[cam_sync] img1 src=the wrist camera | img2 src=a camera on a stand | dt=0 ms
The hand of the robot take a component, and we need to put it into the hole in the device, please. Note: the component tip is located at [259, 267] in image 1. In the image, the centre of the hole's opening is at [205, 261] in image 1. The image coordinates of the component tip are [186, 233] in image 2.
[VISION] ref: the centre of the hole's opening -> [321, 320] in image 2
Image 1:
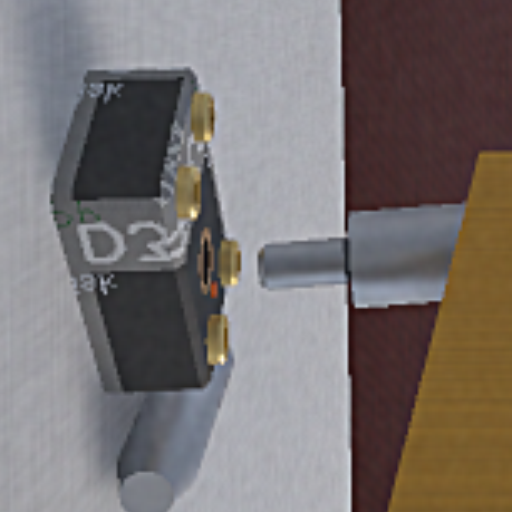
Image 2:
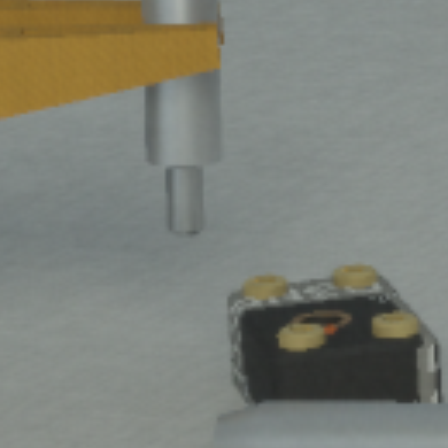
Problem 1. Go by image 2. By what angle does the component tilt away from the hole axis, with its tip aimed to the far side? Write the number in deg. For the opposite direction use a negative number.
-1

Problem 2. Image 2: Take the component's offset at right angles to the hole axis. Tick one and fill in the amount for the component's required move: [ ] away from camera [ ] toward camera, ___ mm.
Toward camera, 14.4 mm

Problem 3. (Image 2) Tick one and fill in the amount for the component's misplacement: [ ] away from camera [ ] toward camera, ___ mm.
Away from camera, 14.4 mm

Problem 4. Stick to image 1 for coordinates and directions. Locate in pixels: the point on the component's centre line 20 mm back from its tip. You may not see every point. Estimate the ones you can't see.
[427, 253]

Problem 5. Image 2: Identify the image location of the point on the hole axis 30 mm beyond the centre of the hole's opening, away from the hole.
[306, 117]

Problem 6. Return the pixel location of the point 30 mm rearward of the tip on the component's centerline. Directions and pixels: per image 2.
[181, 31]

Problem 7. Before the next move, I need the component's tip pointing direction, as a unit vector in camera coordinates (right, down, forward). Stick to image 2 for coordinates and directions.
[0.03, 0.97, 0.23]

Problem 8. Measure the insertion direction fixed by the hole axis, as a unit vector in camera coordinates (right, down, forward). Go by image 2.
[0.08, 0.97, 0.25]

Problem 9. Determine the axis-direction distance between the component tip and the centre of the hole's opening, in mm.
10.9 mm

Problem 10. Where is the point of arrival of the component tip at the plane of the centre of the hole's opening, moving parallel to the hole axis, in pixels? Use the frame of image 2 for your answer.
[191, 304]

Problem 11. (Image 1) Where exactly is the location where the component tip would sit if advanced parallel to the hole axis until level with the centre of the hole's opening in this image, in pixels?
[168, 270]

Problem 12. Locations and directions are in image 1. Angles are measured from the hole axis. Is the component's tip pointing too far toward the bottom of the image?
Yes
